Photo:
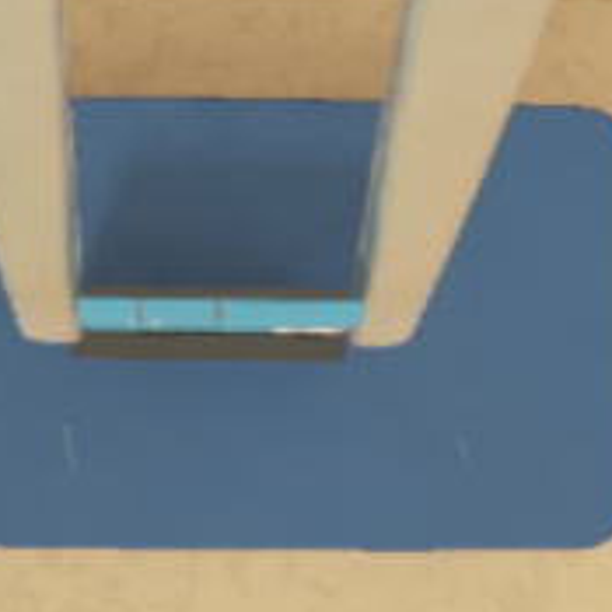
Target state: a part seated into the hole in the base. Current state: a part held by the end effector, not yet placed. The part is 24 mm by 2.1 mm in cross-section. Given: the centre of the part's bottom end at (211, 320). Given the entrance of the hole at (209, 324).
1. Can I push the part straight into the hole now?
Yes. It's lined up and straight, so slide it straight in.
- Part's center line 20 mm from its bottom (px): (216, 315)
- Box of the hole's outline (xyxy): [95, 311, 322, 336]
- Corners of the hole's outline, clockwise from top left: (95, 311), (322, 314), (322, 336), (95, 334)
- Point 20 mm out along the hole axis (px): (213, 319)
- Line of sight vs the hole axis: 2 degrees
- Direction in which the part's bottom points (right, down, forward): [-0.02, 0.01, 1.00]
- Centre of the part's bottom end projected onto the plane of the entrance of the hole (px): (209, 322)
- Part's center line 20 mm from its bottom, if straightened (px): (216, 315)
